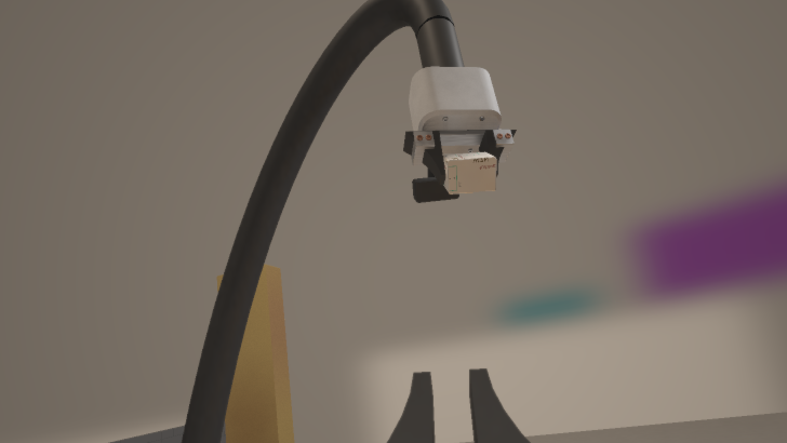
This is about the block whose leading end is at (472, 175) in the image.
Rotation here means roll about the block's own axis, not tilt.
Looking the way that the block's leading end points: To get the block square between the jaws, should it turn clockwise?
no

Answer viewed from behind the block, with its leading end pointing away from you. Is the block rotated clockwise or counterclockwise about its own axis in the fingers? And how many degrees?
clockwise, 3°
